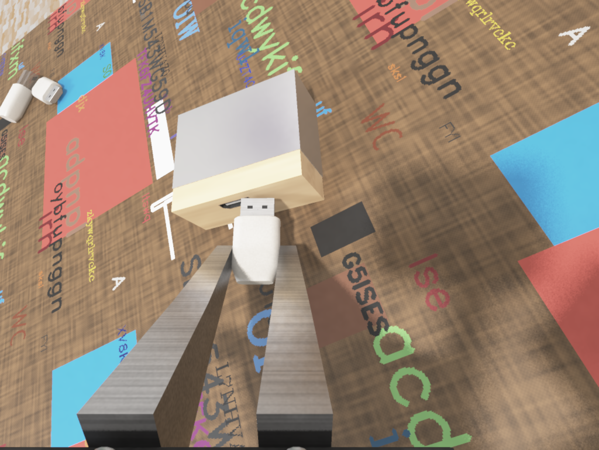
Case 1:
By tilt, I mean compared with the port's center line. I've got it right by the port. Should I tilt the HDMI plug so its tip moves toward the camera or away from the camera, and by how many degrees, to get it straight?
Tip away from the camera, 4°

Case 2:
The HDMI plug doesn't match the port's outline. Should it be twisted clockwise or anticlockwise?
anticlockwise

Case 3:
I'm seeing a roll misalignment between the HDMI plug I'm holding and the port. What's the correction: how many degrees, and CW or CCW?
24° CCW

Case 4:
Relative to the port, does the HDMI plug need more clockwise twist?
No.

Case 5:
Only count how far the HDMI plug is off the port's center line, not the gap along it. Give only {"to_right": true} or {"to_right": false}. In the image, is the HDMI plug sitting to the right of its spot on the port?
{"to_right": true}

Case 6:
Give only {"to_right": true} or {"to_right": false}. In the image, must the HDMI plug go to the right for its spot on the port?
{"to_right": false}

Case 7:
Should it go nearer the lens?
No

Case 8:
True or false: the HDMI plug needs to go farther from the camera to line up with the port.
True

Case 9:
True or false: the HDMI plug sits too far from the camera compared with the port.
False

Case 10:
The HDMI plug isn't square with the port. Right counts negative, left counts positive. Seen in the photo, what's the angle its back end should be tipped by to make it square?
-3°

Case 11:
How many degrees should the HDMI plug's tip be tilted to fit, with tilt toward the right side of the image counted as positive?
-3°
